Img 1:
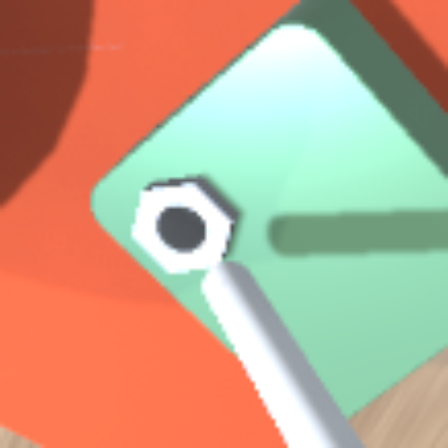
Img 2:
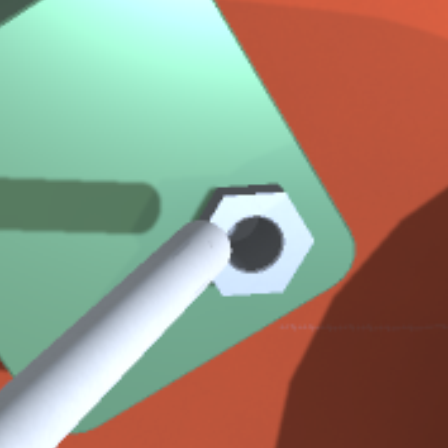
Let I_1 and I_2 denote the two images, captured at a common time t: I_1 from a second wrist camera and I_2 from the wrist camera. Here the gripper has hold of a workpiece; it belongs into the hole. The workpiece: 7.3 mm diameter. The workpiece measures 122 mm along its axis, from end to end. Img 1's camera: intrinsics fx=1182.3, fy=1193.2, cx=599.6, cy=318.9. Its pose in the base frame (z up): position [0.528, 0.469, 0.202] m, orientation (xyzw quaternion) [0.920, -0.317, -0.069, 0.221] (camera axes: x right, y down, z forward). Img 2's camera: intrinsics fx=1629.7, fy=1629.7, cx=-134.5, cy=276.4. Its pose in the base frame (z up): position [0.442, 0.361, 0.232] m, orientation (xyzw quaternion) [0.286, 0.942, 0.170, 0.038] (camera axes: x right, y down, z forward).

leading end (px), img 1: (228, 284)
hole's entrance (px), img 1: (181, 229)
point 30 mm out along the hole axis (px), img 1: (114, 315)
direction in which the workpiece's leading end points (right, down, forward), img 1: [-0.48, -0.40, 0.78]
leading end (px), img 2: (201, 248)
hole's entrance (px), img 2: (253, 244)
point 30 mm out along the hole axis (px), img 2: (318, 328)
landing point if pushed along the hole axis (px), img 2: (179, 215)
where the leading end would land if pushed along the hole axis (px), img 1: (250, 248)

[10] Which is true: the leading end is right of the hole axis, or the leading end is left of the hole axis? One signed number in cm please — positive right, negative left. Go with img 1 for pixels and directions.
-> 1.0

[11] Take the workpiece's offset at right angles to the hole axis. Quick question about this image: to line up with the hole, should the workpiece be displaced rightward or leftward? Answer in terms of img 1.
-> It should be displaced leftward.

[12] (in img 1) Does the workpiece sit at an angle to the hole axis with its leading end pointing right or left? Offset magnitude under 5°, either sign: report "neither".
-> left

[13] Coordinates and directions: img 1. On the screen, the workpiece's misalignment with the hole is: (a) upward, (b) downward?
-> (b) downward

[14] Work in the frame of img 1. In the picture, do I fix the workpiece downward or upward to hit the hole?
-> Fix it upward in the picture.
